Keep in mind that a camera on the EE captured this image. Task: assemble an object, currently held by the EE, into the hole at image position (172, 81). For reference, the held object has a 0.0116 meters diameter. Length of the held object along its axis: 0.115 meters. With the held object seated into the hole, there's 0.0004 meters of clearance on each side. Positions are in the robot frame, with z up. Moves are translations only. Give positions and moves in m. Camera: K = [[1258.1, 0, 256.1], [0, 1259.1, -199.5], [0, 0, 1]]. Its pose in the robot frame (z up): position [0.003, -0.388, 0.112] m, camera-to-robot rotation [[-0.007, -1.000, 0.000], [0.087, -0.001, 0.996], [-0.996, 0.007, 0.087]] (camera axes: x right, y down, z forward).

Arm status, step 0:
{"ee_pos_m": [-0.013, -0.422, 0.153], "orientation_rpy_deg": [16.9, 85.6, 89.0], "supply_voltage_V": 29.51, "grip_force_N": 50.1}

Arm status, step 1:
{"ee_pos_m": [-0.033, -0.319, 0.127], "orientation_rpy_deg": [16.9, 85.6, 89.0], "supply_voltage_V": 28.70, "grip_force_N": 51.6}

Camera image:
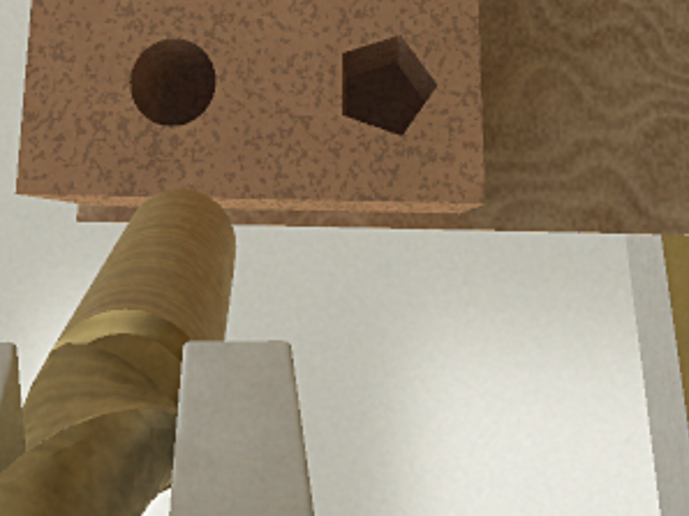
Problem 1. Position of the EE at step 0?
[-0.013, -0.422, 0.153]
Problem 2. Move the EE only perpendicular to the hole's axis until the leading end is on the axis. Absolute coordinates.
[-0.012, -0.312, 0.135]
